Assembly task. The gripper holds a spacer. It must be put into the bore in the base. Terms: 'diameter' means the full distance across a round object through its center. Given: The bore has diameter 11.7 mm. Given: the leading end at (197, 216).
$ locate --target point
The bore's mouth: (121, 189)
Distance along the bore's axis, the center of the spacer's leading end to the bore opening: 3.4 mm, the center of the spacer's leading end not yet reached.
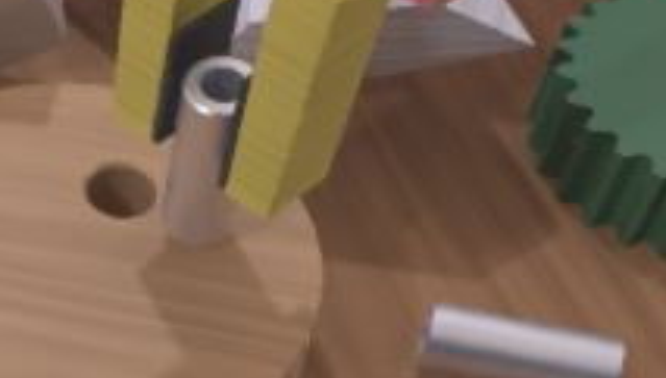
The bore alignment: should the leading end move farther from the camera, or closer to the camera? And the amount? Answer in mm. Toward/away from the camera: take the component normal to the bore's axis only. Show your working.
Leading end at (197, 216), bore at (121, 189)
Gap along the axis ≈ 3.4 mm
Pushed straight in, it lands at (193, 231)
Its miss has a component of 30.1 px closer to the camera
Scale that way ≈ 4.5 px/mm
Offset = 30.1 / 4.5 = 6.7 mm
Answer: 6.7 mm farther

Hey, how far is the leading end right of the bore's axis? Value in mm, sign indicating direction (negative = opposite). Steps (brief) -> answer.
Leading end at (197, 216), bore at (121, 189)
Gap along the axis ≈ 3.4 mm
Pushed straight in, it lands at (193, 231)
Its miss has a component of 78.5 px right
Scale that way ≈ 6.22 px/mm
Offset = 78.5 / 6.22 = 12.6 mm
Answer: 12.6

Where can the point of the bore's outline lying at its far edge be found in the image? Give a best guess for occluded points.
(127, 164)

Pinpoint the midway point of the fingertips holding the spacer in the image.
(217, 144)

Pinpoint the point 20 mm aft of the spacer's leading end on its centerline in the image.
(214, 132)

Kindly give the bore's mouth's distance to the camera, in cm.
29.2 cm

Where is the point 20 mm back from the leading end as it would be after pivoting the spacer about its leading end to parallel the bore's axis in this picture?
(216, 123)
